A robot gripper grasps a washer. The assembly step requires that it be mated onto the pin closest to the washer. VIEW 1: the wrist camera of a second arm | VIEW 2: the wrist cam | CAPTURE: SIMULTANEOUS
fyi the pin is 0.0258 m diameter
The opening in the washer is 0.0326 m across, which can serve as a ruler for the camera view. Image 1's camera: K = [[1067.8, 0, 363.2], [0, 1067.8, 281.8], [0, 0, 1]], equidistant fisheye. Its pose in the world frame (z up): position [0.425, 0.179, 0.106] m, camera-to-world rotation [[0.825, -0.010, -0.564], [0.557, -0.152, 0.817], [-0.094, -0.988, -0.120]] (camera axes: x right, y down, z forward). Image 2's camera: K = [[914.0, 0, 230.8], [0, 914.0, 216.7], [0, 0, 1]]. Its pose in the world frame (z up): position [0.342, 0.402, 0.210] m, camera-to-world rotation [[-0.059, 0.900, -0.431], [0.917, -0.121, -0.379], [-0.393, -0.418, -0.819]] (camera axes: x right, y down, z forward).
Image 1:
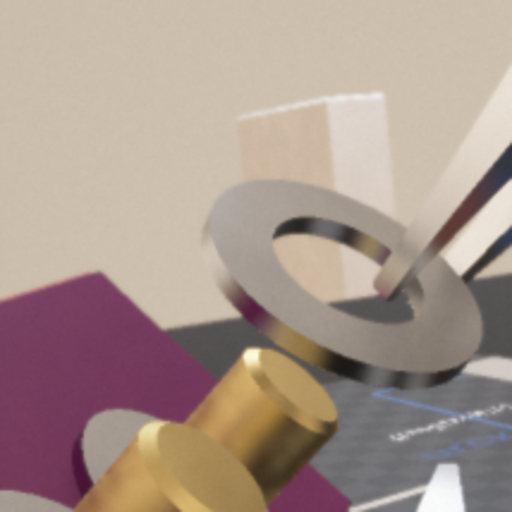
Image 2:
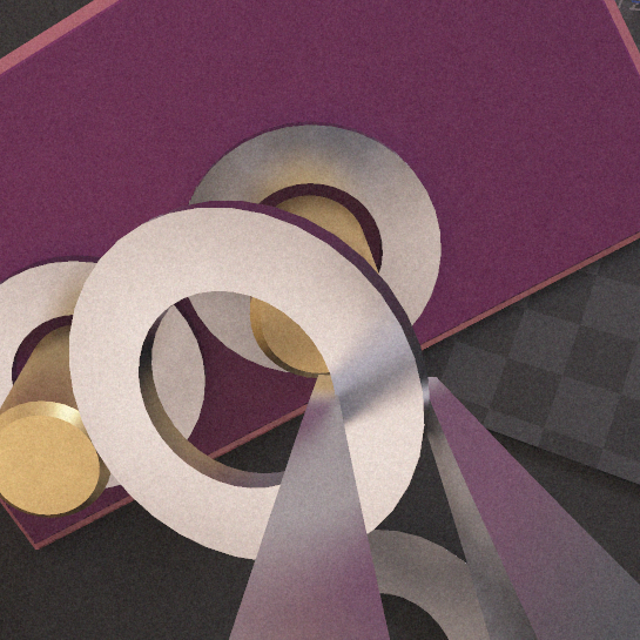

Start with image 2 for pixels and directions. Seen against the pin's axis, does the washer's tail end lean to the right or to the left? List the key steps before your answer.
Leading end at [244, 379]
10 mm back along its center line: [219, 407]
If it were straight, that would be at [242, 409]
The difference has a component of 23.6 px to the left
At about 6.77 px/mm, that's 23.6 / 6.77 = 3.5 mm
Its tail end leans asin(3.5 / 10) = 20° that way, so its leading end points to the right
Answer: left
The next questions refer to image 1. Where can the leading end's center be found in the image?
[340, 286]
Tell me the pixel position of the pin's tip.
[297, 384]
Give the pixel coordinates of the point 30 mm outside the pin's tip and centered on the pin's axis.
[391, 281]
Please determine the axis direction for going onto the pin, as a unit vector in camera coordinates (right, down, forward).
[-0.65, 0.73, 0.21]
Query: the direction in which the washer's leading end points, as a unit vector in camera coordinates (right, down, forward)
[-0.43, 0.76, 0.48]
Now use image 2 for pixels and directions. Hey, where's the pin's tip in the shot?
[320, 318]
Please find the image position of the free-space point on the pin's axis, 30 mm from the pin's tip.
[332, 394]
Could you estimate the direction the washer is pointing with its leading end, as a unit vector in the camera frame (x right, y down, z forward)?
[0.38, -0.25, 0.89]
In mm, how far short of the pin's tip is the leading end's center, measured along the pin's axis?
24.8 mm
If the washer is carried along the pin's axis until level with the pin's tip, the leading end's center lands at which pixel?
[246, 319]
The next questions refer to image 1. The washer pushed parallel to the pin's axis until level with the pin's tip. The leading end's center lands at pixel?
[260, 375]
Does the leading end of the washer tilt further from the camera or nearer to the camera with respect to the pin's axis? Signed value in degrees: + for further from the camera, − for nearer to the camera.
17
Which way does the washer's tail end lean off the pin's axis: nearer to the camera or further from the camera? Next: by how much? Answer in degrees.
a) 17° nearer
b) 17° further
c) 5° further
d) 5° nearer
a
